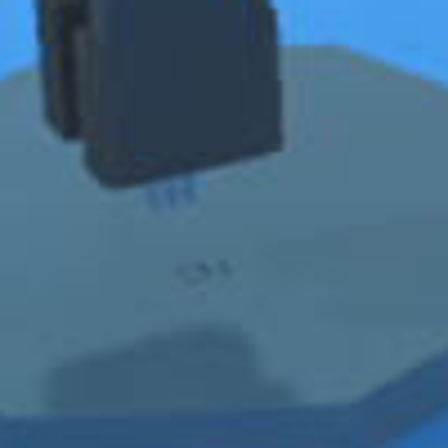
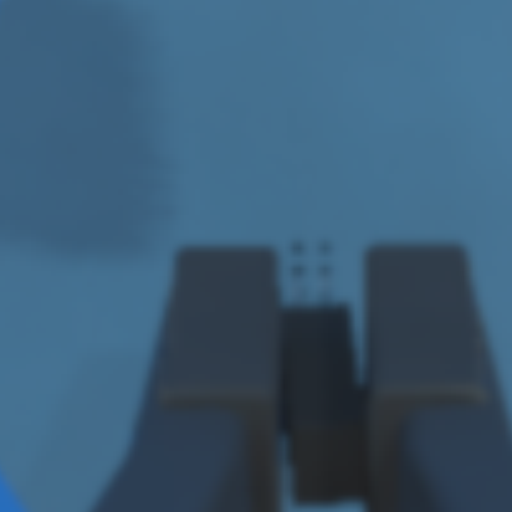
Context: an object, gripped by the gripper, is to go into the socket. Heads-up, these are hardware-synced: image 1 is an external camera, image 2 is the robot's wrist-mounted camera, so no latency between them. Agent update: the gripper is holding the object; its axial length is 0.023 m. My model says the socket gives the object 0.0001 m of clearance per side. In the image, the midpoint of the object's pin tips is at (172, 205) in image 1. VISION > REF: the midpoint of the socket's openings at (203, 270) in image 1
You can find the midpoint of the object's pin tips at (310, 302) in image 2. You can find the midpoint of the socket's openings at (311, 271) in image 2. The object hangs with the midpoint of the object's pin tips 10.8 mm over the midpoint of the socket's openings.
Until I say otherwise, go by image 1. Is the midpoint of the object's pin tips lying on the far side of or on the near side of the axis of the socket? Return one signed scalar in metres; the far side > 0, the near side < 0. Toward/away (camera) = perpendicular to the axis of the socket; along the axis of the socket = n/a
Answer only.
-0.0014
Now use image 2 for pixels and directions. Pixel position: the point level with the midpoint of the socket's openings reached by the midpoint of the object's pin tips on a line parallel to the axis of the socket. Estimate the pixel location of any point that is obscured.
(310, 236)
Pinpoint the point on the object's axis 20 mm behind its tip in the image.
(326, 446)
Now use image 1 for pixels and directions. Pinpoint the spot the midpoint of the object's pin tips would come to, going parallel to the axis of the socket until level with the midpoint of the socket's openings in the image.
(176, 277)
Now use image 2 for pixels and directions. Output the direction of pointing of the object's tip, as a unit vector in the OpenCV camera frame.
[-0.07, -0.51, 0.86]
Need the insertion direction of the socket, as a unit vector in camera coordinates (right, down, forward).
[-0.01, -0.51, 0.86]
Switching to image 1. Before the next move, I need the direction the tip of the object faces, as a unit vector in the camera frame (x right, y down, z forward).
[0.08, 0.84, 0.53]
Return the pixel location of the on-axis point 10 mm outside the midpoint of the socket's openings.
(199, 203)
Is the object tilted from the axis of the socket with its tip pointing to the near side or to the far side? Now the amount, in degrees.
Hard to tell from this view: somewhere between 26.0° to the near side and 2.0° to the far side. A closer look or another angle would help.
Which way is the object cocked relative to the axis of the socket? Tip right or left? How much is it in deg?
Can't tell exactly from this view: somewhere between 8.0° left and 20.0° right. A closer look or another angle would help.
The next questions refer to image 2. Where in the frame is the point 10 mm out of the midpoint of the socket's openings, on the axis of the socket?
(311, 333)
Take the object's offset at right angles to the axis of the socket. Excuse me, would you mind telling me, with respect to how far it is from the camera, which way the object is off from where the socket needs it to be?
Too near the camera
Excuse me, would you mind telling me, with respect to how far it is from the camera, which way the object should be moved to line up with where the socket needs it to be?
Farther from the camera
